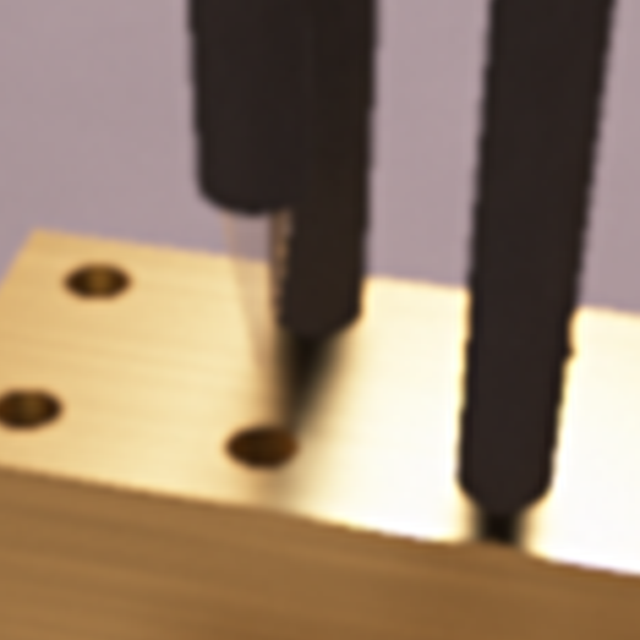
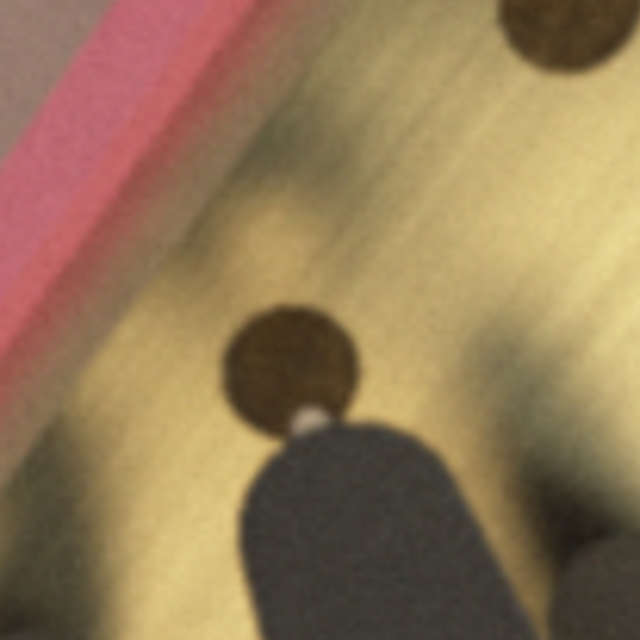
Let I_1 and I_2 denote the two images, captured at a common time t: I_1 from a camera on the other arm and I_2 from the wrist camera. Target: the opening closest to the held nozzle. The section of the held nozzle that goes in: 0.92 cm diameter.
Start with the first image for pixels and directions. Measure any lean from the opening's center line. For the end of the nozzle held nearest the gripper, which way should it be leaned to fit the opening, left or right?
right

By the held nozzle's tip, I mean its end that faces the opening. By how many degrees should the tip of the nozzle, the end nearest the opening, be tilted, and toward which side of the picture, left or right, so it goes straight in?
2° to the left
